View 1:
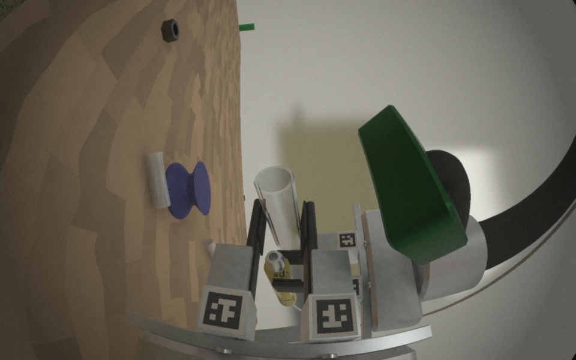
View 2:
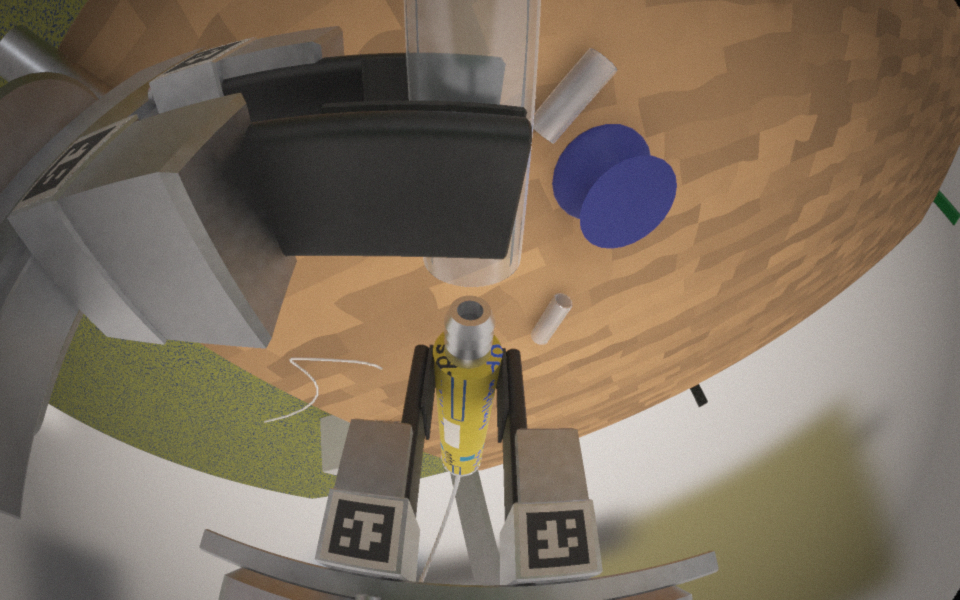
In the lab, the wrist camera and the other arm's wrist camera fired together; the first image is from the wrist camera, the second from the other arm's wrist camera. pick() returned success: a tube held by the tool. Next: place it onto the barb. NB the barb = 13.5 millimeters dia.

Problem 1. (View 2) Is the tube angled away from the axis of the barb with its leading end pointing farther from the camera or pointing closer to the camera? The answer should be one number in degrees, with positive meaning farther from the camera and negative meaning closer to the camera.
-2
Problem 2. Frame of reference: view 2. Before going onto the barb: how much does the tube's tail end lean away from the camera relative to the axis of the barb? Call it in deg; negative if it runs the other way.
2
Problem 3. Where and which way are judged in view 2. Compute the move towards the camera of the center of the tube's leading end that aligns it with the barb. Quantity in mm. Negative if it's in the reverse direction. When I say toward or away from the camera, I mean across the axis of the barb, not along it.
-12.9
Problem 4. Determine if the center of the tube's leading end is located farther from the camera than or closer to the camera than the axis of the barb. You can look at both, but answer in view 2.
Closer
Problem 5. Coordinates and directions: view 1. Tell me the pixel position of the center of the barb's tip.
(273, 256)
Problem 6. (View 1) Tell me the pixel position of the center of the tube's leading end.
(288, 237)
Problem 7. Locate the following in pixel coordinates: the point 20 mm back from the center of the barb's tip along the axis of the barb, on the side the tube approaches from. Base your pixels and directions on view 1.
(268, 242)
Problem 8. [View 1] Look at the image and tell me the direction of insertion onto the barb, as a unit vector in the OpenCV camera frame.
[0.10, 0.73, 0.67]
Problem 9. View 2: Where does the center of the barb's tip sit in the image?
(470, 310)
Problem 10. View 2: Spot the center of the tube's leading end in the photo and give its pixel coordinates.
(471, 255)
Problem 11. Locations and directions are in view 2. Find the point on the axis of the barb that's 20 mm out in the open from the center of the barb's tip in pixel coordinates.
(474, 246)
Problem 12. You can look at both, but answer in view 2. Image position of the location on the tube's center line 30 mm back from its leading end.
(472, 73)
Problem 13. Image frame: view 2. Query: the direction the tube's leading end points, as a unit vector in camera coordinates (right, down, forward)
[-0.01, 0.72, 0.69]
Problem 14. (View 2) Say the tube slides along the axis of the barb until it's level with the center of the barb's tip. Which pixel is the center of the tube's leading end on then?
(466, 351)
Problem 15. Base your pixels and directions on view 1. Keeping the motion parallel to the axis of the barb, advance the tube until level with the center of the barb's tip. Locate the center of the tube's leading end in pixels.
(291, 258)
